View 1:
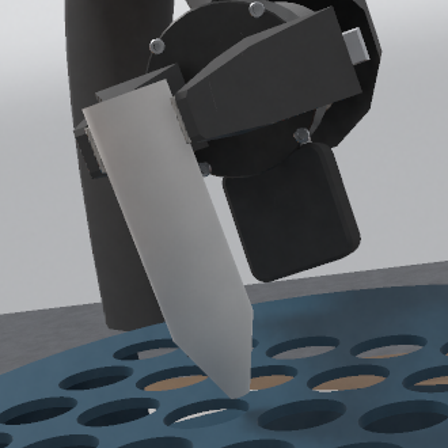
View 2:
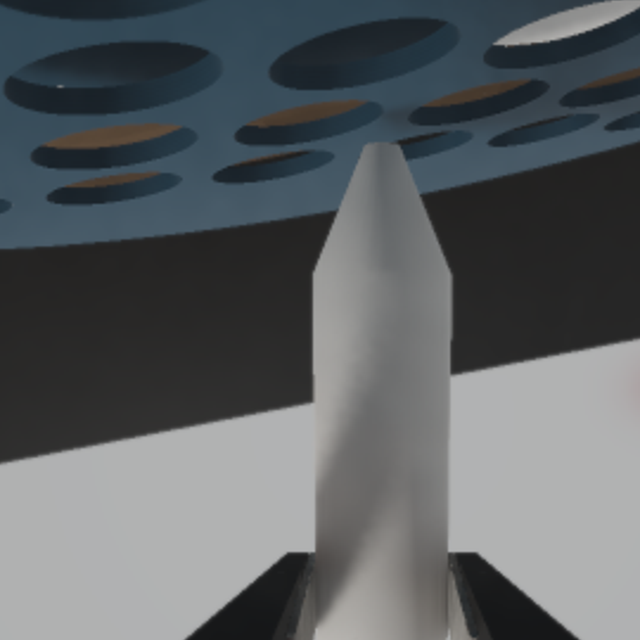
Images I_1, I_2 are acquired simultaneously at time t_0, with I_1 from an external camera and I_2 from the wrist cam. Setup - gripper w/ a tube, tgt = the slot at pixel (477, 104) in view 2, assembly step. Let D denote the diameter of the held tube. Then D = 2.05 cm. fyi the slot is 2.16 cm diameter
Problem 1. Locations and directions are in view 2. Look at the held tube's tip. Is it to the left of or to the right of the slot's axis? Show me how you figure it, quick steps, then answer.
Tip at [381, 145], slot at [477, 104]
Gap along the axis ≈ 4.5 mm
Pushed straight in, it lands at [376, 114]
Its miss has a component of 101.9 px left
Scale that way ≈ 6.85 px/mm
Offset = 101.9 / 6.85 = 14.9 mm
Final answer: Left

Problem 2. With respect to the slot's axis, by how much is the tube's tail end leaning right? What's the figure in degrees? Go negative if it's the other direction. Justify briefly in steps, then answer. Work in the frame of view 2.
Tip at [381, 145]
50 mm back along its center line: [382, 485]
If it were straight, that would be at [445, 479]
The difference has a component of 62.9 px left
At about 6.53 px/mm, that's 62.9 / 6.53 = 9.6 mm
Its tail end leans asin(9.6 / 50) = 11° that way, so its tip points right
Final answer: -11

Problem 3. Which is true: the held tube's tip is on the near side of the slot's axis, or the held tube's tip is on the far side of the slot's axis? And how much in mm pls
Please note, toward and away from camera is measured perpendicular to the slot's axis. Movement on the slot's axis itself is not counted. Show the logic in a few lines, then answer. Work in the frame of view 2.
View 2: tip at [381, 145], slot at [477, 104]
View 1: tip at [239, 394], slot at [301, 414]
Let g be the gap along the axis, d the offset away from view 2's camera, and s the offset to the right in view 2
s ≈ -14.9 mm
In view 2 it looks 2.5 mm out along the axis: 0.98 g + 0.21 d + 0.01 s = 2.5
In view 1 it looks 7.2 mm out along the axis: 0.95 g - 0.31 d - 0.03 s = 7.2
Solving: g = 4.4 mm, d = -8.1 mm
Final answer: 8.1 mm to the near side
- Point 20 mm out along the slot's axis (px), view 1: [288, 333]
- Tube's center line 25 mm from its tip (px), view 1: [203, 299]
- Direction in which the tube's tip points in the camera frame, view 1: [0.33, 0.92, 0.20]
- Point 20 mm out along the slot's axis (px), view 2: [500, 236]
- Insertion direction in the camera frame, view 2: [-0.19, -0.97, -0.13]
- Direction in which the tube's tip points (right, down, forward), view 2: [0.00, -0.99, -0.14]
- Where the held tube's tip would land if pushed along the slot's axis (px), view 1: [242, 411]

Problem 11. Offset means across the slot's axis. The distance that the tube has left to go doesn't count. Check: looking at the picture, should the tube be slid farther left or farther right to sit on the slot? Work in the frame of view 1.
Farther right

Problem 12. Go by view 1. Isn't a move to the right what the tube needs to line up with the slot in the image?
Yes

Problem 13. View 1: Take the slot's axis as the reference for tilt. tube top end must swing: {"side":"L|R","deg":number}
{"side":"R","deg":11}

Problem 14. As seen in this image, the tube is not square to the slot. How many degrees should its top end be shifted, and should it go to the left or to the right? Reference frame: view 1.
11 degrees, to the right
